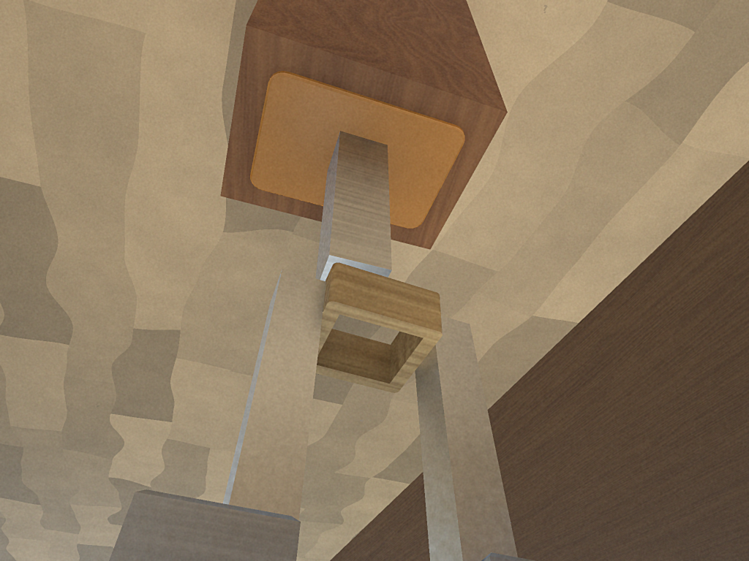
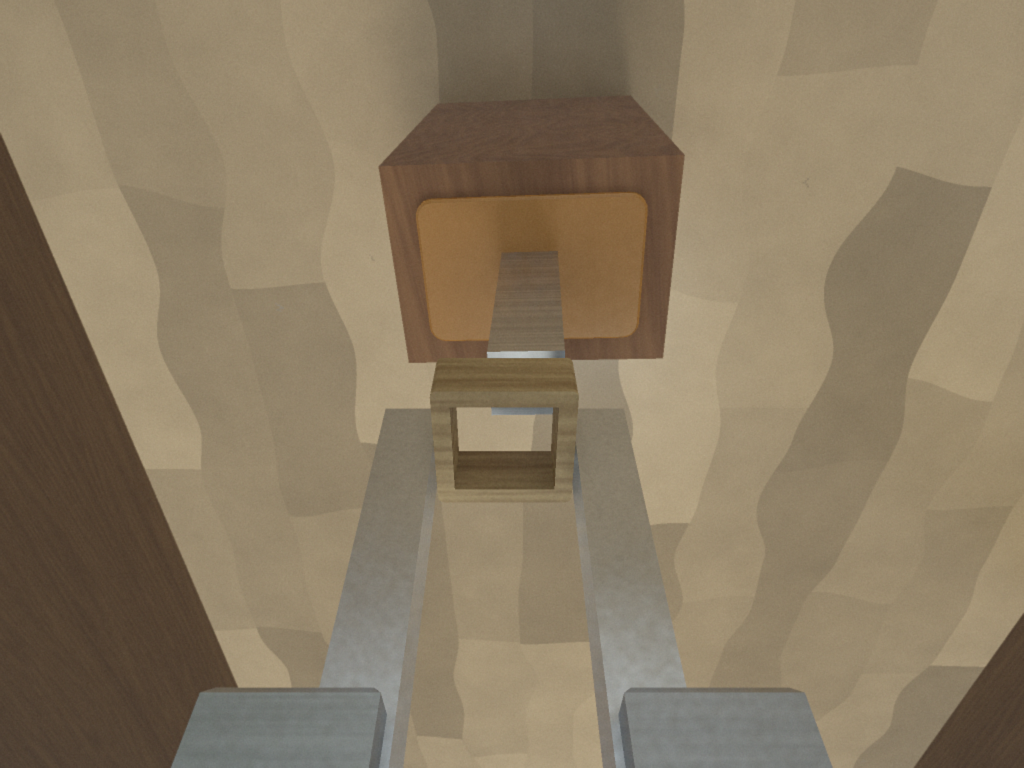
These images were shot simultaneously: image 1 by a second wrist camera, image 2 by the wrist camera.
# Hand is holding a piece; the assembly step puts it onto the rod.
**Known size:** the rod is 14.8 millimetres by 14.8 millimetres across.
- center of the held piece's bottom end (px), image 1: [368, 312]
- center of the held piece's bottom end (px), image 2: [504, 413]
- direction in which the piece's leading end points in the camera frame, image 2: [0.00, -0.54, 0.84]
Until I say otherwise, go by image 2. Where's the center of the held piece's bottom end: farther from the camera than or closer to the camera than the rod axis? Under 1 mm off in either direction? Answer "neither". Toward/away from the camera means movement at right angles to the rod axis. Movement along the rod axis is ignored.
farther
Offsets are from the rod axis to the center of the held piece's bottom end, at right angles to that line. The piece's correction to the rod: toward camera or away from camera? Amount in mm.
Toward camera, 1 mm.
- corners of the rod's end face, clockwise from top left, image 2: [487, 351], [564, 350], [564, 414], [491, 415]
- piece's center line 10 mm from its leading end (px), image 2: [504, 446]
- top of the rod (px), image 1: [351, 284]
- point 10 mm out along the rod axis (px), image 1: [350, 316]
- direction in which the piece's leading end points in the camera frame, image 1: [0.04, -0.71, 0.71]
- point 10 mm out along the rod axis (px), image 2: [526, 413]
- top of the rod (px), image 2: [526, 384]
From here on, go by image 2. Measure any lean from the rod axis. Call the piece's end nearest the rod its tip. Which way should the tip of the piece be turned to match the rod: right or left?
Right
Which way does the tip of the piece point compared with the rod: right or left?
Left
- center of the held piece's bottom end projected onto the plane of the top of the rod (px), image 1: [369, 284]
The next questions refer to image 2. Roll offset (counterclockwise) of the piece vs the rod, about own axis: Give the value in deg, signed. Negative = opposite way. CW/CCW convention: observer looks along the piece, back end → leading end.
-2.6
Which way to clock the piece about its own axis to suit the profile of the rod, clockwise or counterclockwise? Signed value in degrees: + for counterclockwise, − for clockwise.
2.6
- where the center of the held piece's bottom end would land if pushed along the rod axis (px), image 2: [506, 388]
